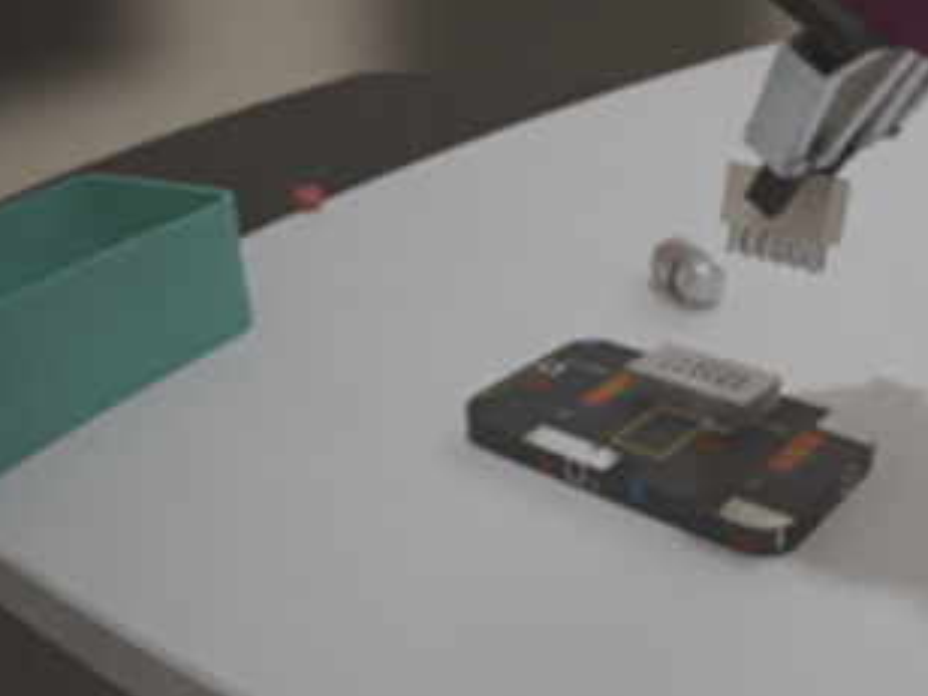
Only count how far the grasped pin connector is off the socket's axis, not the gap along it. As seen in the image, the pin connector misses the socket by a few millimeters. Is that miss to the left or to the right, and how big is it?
To the right, 19 mm

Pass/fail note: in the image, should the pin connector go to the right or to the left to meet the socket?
To the left

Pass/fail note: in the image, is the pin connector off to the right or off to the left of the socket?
Off to the right

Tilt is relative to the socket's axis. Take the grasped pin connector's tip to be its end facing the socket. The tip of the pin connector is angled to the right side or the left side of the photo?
It is angled to the left side.

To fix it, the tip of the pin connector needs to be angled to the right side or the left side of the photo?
It needs to be angled to the right side.

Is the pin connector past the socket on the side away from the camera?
No

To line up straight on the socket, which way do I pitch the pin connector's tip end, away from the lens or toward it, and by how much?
Away from the lens, 10°
